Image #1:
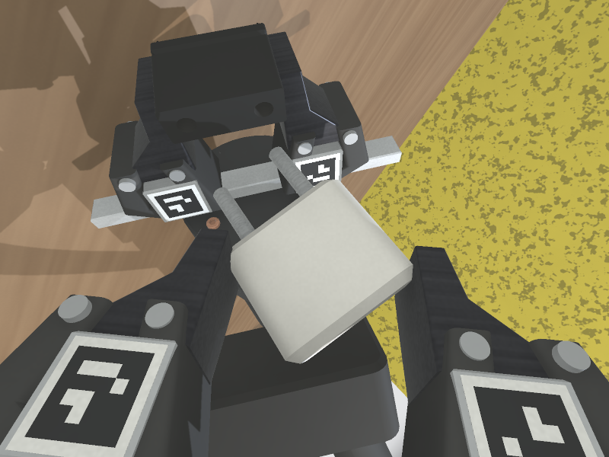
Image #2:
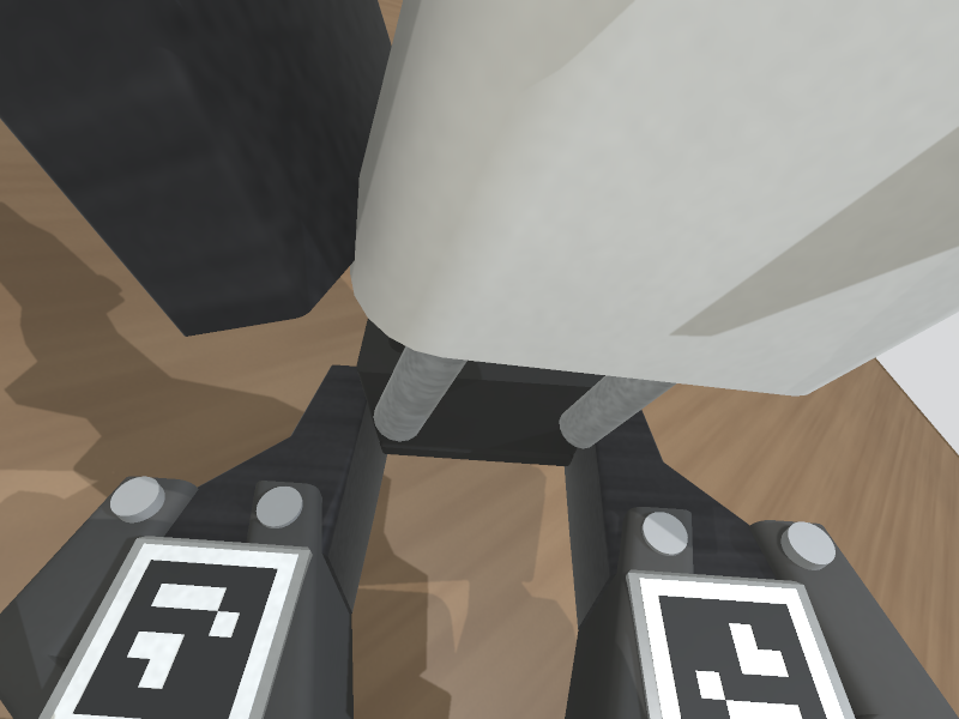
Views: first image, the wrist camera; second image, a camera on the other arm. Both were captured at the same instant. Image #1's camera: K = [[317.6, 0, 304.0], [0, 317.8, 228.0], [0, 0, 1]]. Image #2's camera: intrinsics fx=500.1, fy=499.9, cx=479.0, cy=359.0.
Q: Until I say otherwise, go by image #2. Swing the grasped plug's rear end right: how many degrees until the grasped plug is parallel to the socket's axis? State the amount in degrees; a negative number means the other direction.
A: -20
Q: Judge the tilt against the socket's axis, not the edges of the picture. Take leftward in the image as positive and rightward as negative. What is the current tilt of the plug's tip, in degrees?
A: 20°
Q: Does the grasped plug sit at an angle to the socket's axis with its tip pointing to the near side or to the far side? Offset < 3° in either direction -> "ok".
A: ok
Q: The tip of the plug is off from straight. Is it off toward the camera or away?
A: toward
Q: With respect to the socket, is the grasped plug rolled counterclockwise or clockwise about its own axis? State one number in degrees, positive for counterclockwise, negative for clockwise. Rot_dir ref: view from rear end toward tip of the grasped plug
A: 11
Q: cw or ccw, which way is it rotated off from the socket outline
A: ccw
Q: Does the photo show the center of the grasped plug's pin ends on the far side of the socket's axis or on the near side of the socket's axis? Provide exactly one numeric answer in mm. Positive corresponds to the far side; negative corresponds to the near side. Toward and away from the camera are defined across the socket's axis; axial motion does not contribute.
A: -14.7
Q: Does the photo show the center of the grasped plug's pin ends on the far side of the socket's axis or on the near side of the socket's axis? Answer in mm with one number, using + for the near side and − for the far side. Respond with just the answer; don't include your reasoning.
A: 14.7
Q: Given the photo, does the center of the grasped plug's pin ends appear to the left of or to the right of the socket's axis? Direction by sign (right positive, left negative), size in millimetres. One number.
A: 1.8
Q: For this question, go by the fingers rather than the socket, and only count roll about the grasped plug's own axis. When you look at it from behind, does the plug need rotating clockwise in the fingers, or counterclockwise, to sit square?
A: clockwise
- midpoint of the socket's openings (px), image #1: (225, 117)
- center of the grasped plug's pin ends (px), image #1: (247, 171)
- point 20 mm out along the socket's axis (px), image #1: (238, 186)
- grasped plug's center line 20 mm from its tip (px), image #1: (285, 224)
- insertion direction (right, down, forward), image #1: [-0.24, -0.89, 0.39]
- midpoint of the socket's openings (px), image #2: (483, 342)
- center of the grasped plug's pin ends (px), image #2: (492, 426)
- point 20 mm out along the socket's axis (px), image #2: (492, 212)
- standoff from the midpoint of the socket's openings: 6.5 mm
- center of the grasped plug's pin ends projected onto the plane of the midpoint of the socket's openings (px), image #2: (489, 453)
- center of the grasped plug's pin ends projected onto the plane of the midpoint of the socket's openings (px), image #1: (243, 153)
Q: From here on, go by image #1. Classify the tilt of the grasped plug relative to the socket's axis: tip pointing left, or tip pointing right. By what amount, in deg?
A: left, 20°
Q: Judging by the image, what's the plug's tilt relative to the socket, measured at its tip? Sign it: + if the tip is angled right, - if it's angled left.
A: -20°
